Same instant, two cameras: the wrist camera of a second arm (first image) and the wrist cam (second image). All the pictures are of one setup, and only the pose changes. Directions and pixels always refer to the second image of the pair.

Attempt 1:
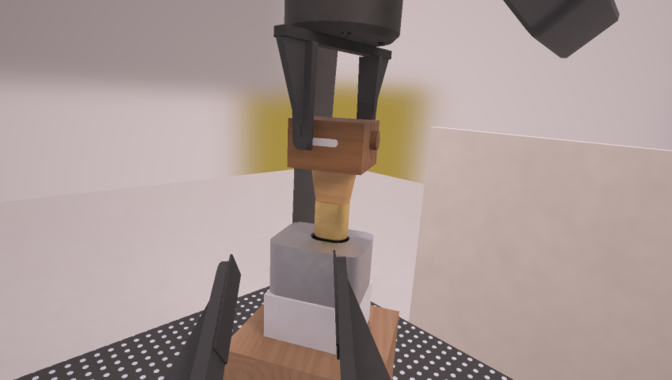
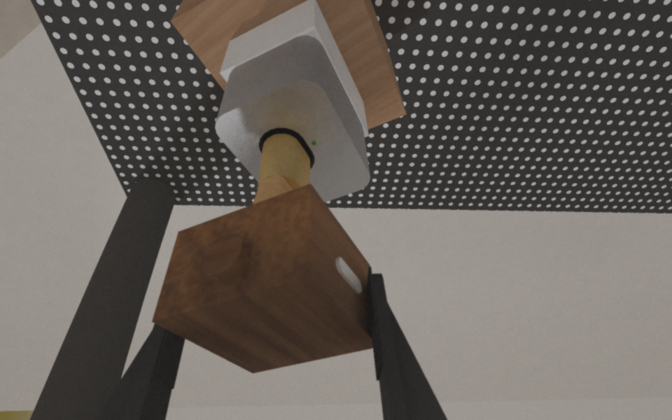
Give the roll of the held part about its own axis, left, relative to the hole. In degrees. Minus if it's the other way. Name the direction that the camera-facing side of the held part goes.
0

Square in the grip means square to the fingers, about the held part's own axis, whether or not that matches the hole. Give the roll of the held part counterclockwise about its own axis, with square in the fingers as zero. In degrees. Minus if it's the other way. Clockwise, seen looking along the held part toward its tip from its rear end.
24

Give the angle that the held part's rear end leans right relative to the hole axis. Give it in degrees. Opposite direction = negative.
0
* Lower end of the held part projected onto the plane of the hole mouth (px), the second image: [287, 152]

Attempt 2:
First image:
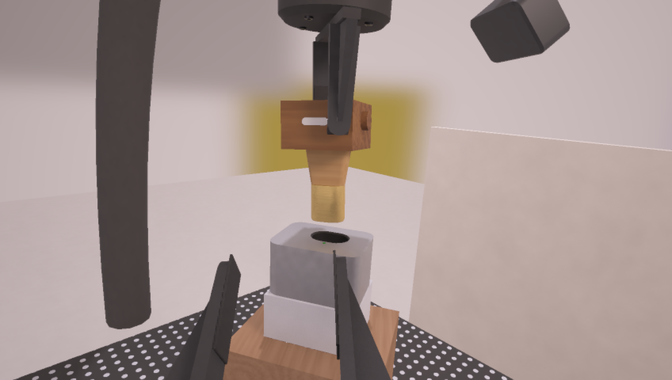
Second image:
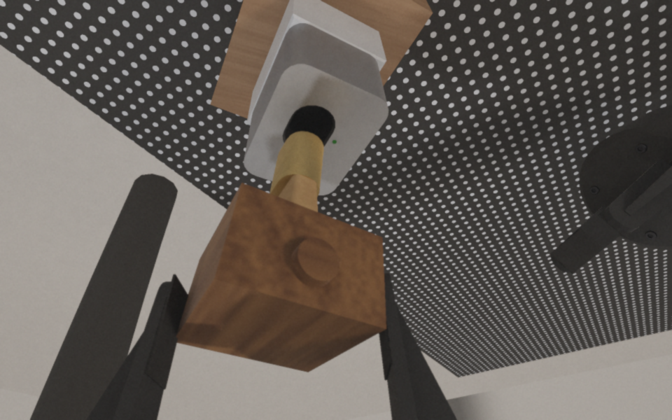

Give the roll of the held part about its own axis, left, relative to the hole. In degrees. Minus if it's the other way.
-2

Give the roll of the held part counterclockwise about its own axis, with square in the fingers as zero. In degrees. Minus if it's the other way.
-30

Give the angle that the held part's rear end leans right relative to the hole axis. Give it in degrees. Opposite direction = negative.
-5
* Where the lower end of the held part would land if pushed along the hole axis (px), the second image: [301, 134]
